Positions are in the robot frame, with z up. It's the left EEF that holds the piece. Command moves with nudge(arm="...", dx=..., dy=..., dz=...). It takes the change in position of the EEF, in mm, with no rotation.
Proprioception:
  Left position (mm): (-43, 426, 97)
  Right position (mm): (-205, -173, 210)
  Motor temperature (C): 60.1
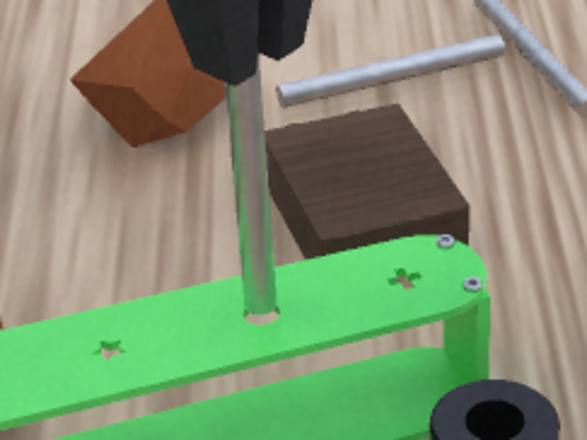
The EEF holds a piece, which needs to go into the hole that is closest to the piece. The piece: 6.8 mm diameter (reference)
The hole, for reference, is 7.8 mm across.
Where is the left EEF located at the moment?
(-43, 426, 97)
